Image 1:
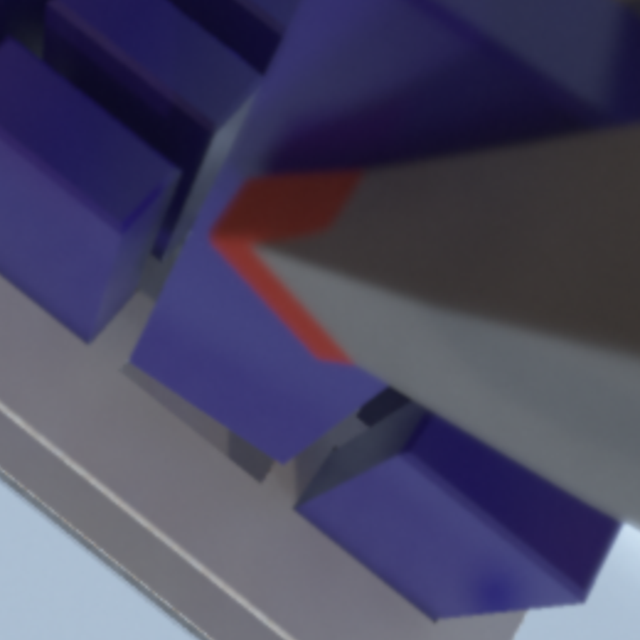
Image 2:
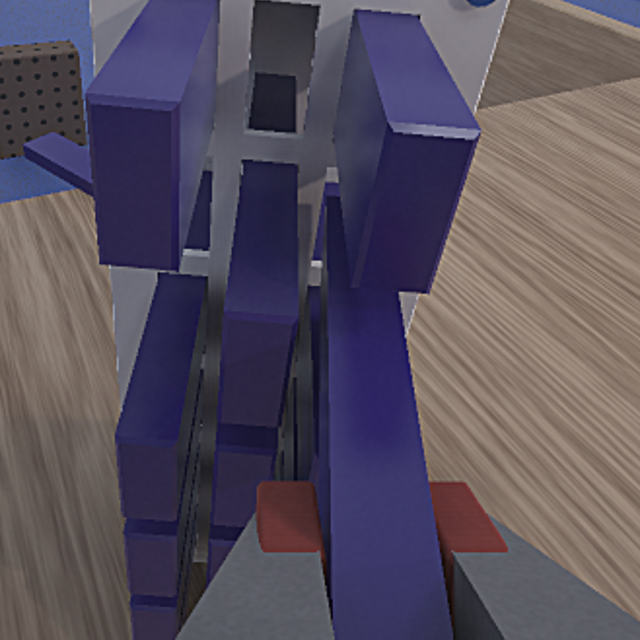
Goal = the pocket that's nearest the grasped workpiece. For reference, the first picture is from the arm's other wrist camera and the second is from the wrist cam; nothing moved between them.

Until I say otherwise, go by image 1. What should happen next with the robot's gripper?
Turn the grasped workpiece 4.9° clockwise, as seen from its rear end. Then push it straight in.
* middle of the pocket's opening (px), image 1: [213, 396]
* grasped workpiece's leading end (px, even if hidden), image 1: [224, 383]
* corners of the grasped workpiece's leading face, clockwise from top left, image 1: [171, 311], [310, 404], [279, 458], [135, 361]
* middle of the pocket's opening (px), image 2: [345, 221]
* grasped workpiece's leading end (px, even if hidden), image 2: [349, 246]
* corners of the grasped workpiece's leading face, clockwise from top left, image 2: [330, 196], [378, 198], [367, 292], [323, 289]
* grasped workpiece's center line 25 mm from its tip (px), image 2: [355, 343]
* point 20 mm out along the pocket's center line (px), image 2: [353, 287]
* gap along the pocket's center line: 8.2 mm
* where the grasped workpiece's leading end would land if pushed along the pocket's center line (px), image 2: [346, 222]
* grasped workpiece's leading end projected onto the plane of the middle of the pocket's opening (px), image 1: [212, 397]
